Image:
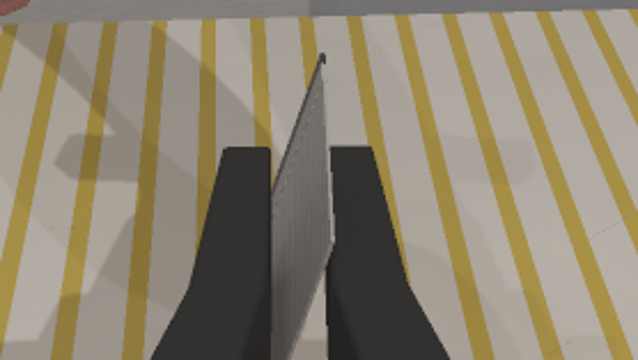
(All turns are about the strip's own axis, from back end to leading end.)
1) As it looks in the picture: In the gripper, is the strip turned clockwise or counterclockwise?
clockwise
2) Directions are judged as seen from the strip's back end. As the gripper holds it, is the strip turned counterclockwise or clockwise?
clockwise
